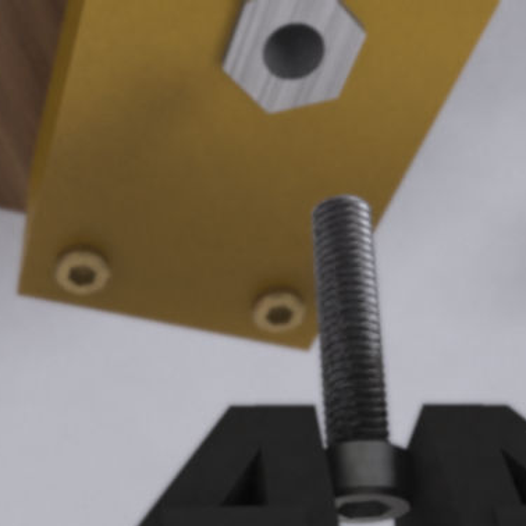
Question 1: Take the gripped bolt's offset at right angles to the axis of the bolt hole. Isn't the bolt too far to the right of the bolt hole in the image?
Yes

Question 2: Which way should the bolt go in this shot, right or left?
It should go left.

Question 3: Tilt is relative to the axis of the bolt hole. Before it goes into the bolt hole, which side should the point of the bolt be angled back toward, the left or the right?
It should be angled back toward the left.

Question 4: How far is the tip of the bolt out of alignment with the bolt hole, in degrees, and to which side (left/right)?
5.5 degrees, right

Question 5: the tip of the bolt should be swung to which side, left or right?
left

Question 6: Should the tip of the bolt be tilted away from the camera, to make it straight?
Yes

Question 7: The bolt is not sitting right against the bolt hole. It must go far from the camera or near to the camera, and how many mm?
Near to the camera, by 0.7 mm.
